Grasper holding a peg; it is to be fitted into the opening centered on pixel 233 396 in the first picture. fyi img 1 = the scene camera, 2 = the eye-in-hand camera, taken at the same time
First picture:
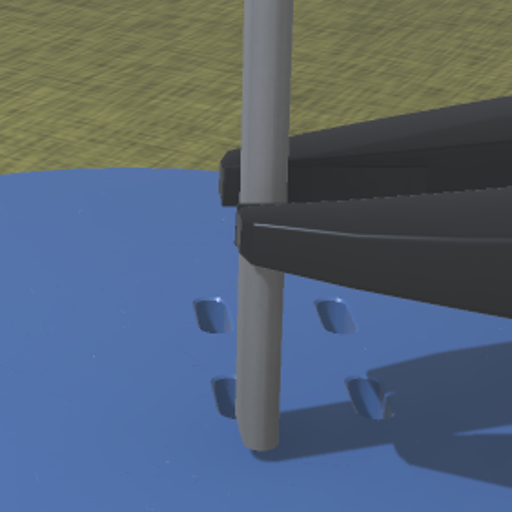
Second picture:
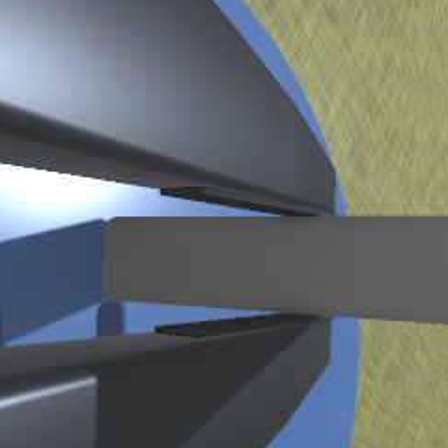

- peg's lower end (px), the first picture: (256, 427)
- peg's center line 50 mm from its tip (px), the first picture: (266, 73)
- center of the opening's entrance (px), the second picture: (110, 341)
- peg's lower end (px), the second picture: (115, 258)
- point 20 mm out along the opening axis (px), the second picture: (212, 352)
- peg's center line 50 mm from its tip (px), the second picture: (431, 269)
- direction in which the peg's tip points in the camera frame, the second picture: [-0.92, -0.03, 0.40]
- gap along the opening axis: 1.9 mm
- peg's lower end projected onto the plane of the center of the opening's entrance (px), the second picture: (106, 258)
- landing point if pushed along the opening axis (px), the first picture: (255, 439)
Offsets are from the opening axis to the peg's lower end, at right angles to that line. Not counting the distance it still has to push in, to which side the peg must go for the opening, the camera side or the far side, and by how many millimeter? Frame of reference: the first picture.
To the far side, 12.4 mm.
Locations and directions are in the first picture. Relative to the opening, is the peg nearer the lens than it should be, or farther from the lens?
Nearer
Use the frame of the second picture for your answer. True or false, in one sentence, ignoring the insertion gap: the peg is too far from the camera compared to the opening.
False, it is not too far from the camera.
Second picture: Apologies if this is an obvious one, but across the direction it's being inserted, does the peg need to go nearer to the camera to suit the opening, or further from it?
further
